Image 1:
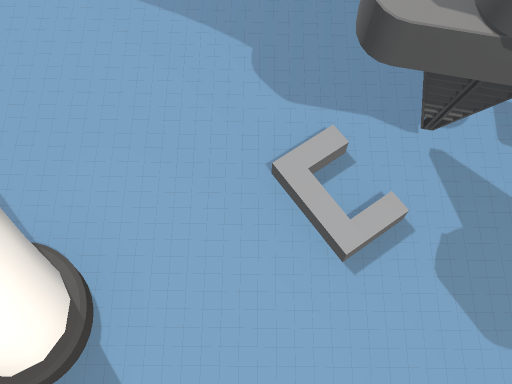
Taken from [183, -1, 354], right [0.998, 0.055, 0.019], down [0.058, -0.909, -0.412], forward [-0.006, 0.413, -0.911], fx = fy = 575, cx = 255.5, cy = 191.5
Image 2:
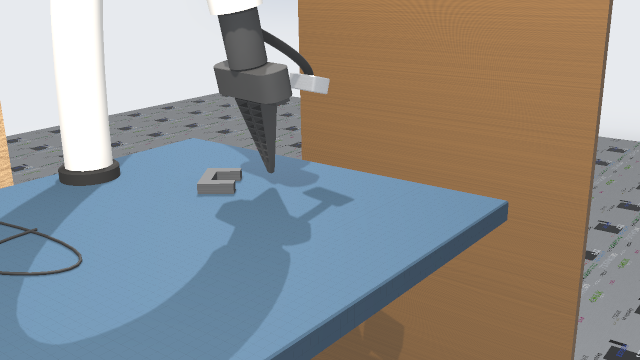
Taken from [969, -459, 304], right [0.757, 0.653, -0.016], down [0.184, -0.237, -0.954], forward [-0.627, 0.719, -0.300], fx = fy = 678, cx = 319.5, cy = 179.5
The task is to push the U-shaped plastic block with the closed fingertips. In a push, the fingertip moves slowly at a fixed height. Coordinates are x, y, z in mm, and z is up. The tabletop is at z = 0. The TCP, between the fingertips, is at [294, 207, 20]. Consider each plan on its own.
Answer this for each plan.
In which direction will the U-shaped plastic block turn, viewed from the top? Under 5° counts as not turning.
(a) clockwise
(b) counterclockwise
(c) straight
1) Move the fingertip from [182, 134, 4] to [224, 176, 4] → a
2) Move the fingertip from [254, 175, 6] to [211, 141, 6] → c
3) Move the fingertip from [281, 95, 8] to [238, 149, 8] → c
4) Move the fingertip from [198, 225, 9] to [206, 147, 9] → b
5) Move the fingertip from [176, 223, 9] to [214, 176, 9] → c
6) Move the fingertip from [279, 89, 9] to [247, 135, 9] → c
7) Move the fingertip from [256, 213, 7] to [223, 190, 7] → b
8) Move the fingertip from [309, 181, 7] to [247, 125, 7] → a
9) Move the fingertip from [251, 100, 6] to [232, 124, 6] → a
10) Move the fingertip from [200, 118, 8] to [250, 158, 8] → b
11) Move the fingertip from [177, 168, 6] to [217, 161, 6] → a
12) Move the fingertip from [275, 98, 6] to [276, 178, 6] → b
